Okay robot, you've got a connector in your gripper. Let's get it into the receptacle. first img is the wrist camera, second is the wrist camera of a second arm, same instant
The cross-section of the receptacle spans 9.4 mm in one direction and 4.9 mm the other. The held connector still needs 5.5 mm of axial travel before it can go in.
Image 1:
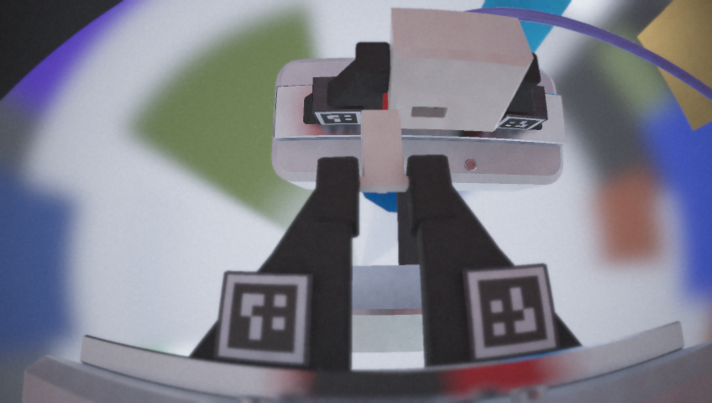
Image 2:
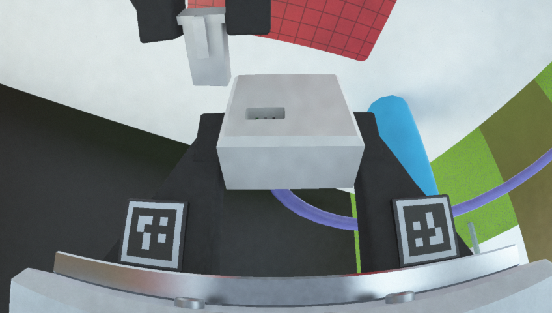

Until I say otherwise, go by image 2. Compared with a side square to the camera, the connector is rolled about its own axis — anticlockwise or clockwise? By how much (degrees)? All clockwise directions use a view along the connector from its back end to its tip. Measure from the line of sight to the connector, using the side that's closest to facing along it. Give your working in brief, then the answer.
Across its tip, its midline runs from x=195, y=81 to x=229, y=81
Square to the camera, that would run from x=194, y=84 to x=230, y=78
So it's rolled about 19° clockwise
=> clockwise, 19 degrees
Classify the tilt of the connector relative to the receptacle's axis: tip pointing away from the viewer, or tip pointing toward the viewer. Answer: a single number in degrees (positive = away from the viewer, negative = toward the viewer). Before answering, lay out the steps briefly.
If it were straight, the connector would be seen about 63° from end-on
It's seen about 57° from end-on
Its back end leans 63 - 57 = 6° toward the viewer, so its tip points away from the viewer
=> 6
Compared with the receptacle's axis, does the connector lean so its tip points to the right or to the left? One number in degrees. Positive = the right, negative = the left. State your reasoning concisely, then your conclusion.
Tip at x=212, y=81
10 mm back along its center line: x=207, y=45
If it were straight, that would be at x=206, y=44
The difference has a component of 1.1 px to the right
At about 4.33 px/mm, that's 1.1 / 4.33 = 0.3 mm
Its back end leans asin(0.3 / 10) = 2° that way, so its tip points to the left
=> -2
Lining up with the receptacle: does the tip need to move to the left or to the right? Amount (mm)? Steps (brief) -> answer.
Tip at x=212, y=81, receptacle at x=265, y=113
Gap along the axis ≈ 5.5 mm
Pushed straight in, it lands at x=215, y=99
Its miss has a component of 47.4 px to the left
Scale that way ≈ 4.04 px/mm
Offset = 47.4 / 4.04 = 11.7 mm
=> right, 11.7 mm
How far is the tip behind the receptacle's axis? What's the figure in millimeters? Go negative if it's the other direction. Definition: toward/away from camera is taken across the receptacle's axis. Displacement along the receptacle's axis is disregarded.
8.9
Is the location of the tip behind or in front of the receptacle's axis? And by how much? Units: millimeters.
behind, 8.9 mm
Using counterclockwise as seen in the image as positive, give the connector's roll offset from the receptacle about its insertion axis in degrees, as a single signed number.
-4
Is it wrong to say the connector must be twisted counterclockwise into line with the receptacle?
No
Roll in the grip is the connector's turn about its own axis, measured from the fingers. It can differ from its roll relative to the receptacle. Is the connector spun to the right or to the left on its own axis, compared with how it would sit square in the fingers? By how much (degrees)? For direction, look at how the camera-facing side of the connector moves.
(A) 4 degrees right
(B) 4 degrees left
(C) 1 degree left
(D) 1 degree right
B
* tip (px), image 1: x=379, y=114
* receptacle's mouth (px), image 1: x=428, y=112
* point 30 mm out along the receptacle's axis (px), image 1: x=437, y=221
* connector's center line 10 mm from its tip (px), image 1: x=381, y=152
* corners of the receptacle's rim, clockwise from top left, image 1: x=412, y=106, x=447, y=107, x=444, y=117, x=410, y=116
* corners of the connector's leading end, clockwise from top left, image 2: x=198, y=76, x=231, y=76, x=228, y=87, x=192, y=86
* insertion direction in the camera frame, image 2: [0.02, 0.71, 0.71]
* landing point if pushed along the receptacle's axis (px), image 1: x=379, y=95
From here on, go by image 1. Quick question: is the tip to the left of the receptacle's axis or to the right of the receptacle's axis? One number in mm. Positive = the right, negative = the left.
-12.4
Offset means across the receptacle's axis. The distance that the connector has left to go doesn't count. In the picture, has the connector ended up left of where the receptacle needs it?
Yes
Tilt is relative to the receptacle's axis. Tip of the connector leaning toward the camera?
Yes
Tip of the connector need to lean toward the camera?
No
